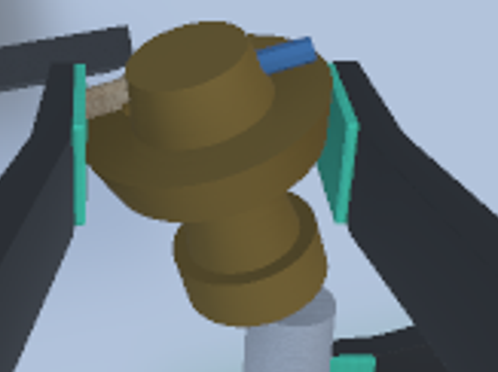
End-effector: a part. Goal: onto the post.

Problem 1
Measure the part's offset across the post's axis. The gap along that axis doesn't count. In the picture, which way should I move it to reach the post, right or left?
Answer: right

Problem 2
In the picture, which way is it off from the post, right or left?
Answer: left

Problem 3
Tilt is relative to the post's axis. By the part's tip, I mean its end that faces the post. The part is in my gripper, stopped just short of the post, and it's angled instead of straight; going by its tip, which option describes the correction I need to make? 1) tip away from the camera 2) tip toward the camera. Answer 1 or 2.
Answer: 2

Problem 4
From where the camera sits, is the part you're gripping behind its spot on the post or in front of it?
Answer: In front

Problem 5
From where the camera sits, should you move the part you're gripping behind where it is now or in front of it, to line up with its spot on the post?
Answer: Behind

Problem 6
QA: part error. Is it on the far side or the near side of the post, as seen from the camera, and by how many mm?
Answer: Near side, 2 mm

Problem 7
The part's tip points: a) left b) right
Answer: b

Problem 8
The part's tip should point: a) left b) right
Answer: a
